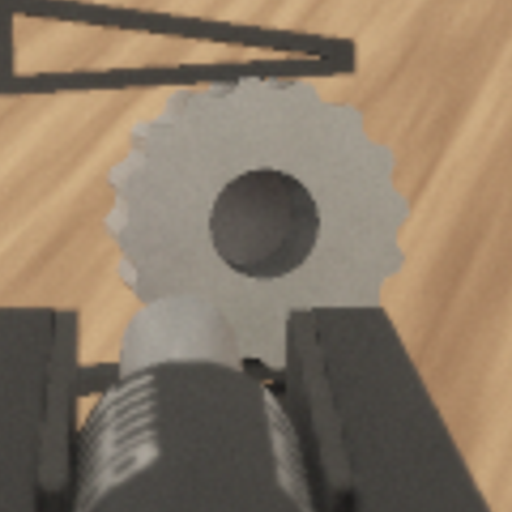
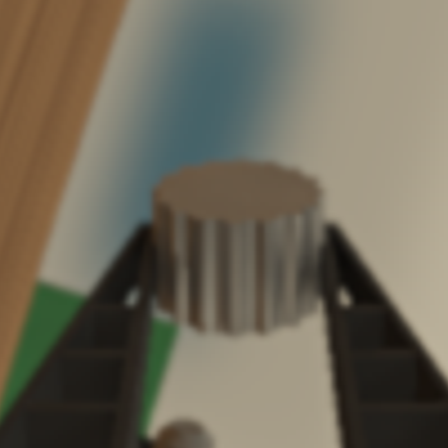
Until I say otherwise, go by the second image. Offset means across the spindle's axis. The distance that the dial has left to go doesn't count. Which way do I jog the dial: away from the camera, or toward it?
toward
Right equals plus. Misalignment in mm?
3 mm
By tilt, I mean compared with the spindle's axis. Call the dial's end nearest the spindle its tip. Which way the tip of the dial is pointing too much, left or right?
It points too much to the right.
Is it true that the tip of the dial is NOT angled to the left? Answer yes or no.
yes
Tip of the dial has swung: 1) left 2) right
2
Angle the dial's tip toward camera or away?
toward
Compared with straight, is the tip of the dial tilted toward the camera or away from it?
The tip is tilted 6.1° away from the camera.
